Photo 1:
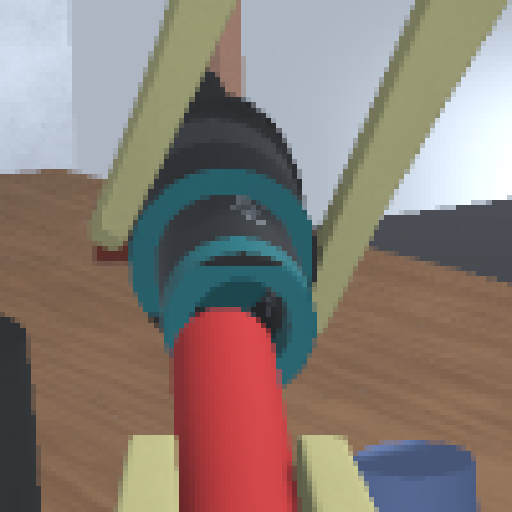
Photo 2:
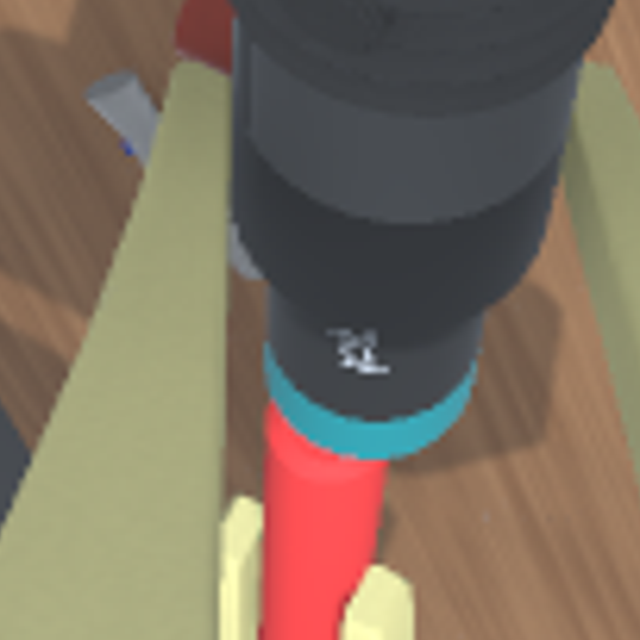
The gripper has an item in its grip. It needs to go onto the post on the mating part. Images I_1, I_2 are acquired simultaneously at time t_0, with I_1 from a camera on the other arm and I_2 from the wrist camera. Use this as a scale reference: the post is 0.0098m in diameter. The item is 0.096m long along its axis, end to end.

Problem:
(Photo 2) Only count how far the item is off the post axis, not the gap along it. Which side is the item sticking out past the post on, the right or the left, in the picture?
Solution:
right
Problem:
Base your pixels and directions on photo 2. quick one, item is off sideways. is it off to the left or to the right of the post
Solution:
to the right
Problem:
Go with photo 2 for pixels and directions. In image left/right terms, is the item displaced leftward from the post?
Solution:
No
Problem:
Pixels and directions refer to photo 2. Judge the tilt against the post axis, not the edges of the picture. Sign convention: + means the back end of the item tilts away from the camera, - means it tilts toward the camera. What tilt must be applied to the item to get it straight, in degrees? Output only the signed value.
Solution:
-4
